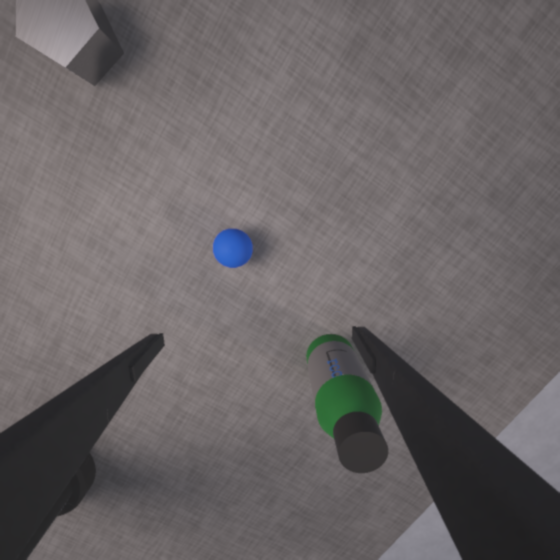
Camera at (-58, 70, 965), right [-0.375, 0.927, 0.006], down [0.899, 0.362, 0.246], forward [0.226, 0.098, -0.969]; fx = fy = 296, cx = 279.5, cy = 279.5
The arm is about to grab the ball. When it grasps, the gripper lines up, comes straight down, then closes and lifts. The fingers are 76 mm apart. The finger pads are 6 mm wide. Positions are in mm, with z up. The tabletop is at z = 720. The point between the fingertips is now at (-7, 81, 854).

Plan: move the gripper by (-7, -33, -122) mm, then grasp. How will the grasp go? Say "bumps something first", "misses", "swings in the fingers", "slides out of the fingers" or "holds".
holds

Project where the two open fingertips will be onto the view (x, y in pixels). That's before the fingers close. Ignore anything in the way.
(183, 248) and (280, 245)

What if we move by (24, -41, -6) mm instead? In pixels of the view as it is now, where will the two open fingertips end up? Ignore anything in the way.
(61, 349) and (238, 343)

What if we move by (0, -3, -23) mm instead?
(176, 315) and (334, 310)
